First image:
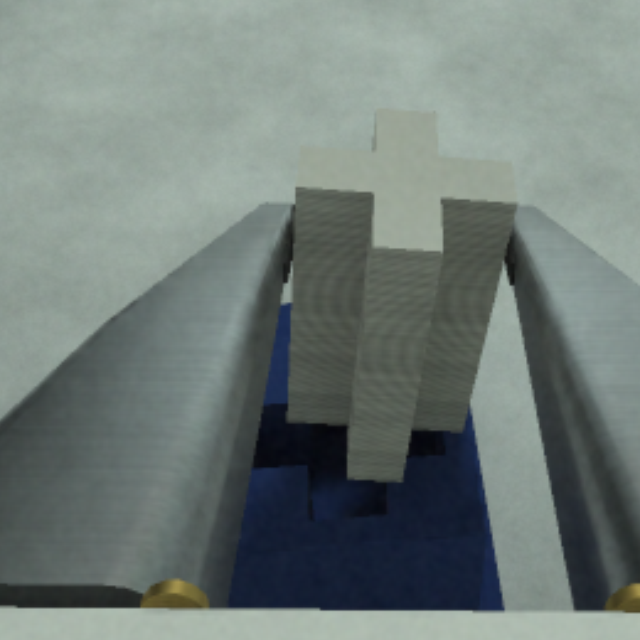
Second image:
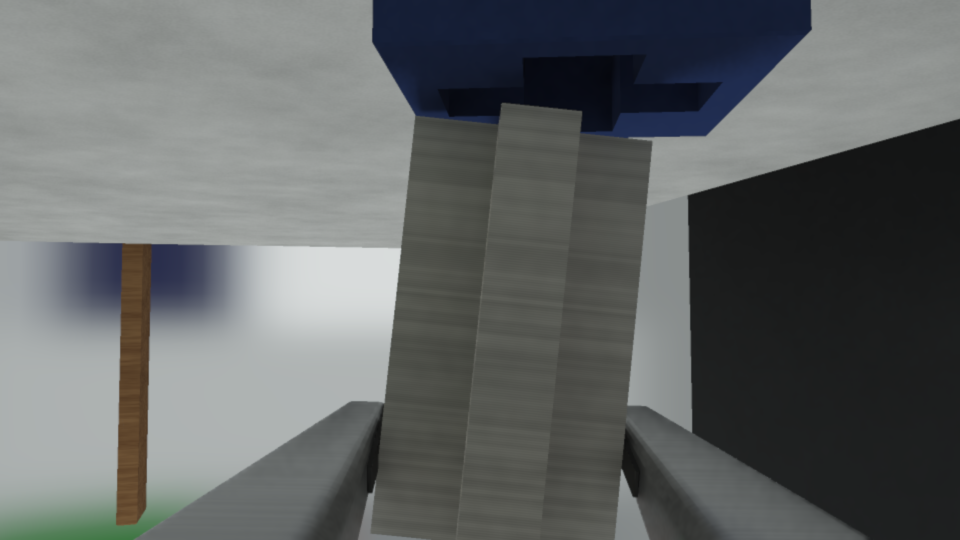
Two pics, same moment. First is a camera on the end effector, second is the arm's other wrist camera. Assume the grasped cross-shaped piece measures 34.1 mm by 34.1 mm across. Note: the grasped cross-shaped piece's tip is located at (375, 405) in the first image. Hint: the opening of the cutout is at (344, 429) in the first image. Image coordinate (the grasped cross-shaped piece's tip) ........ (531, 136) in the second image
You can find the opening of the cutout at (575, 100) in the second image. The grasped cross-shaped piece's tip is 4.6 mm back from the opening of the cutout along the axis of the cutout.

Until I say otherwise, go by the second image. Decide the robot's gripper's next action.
Swing the grasped cross-shaped piece's rear end 6° right, pivoting on its tip. Turn it 5° counterclockwise, as seen from its rear end. Shift the grasped cross-shaped piece 6.5 mm right and 1.7 mm to the near side. Then guide it straight in.
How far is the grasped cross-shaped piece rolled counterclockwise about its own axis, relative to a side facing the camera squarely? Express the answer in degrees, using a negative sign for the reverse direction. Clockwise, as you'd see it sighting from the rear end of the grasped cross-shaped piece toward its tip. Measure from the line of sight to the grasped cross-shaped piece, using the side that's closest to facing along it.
-3
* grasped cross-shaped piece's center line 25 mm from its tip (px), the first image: (387, 320)
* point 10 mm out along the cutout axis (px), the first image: (342, 399)
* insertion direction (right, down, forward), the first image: [0.01, 0.73, 0.68]
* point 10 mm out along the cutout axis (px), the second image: (575, 168)
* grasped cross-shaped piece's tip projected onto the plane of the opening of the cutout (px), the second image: (531, 105)
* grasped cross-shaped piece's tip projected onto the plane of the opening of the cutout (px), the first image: (376, 419)
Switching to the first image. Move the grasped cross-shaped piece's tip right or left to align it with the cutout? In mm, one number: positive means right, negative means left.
-6.4
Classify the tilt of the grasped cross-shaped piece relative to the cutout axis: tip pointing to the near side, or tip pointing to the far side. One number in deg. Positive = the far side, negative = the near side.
-1
